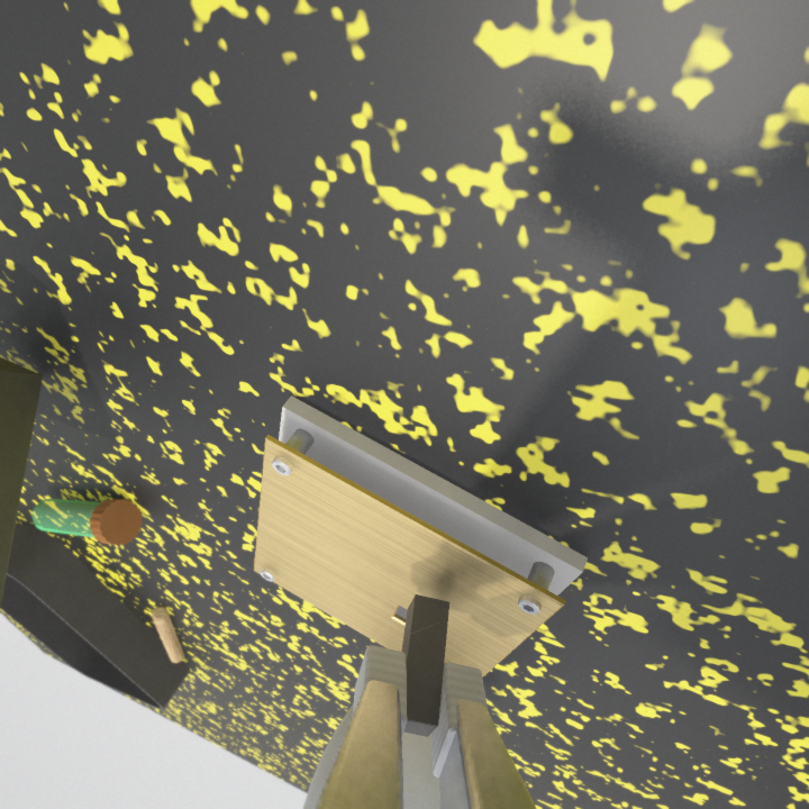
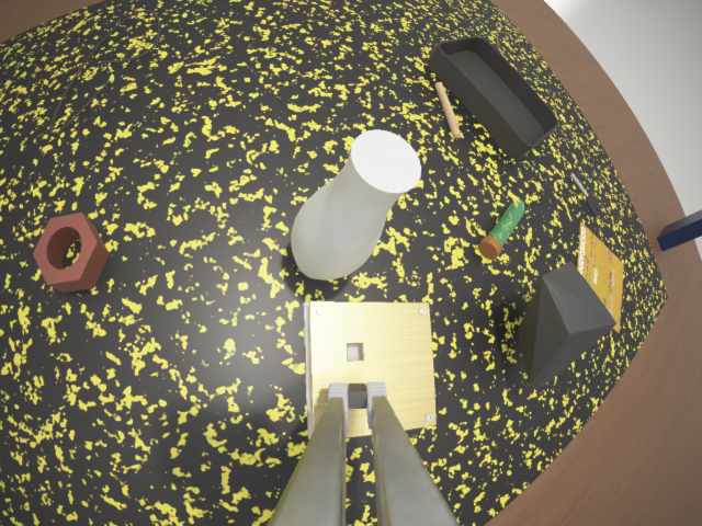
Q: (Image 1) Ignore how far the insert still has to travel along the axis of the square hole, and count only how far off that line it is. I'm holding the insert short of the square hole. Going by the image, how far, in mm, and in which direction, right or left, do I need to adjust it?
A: 1.9 mm, left
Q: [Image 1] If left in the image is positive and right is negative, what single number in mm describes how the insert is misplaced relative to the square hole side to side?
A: -1.9 mm
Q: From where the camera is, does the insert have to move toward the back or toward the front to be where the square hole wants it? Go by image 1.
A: back
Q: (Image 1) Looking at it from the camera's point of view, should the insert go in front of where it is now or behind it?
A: behind
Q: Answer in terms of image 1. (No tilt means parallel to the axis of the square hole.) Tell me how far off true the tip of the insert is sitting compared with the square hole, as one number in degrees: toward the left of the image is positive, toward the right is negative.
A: 18.3°
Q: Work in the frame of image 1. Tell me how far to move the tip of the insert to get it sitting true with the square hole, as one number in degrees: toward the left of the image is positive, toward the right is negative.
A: -18.3°
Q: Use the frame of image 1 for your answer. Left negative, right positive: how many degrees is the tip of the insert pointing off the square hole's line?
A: -18.3°
